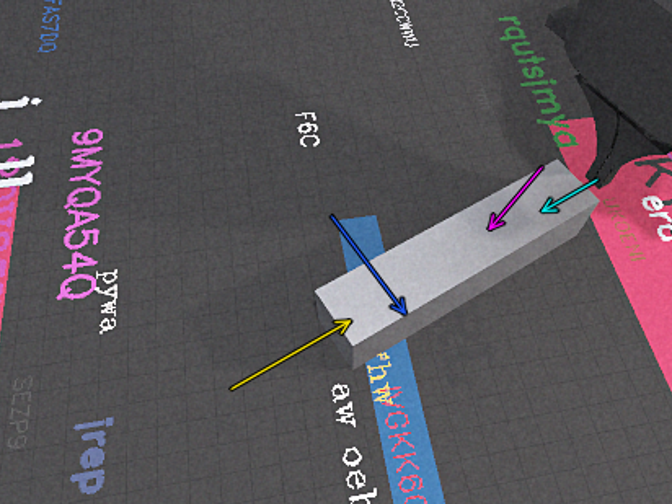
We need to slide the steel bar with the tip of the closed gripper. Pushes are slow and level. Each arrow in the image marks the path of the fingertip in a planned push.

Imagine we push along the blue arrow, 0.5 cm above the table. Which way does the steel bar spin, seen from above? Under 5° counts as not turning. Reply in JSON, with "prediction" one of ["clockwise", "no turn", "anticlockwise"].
{"prediction": "anticlockwise"}
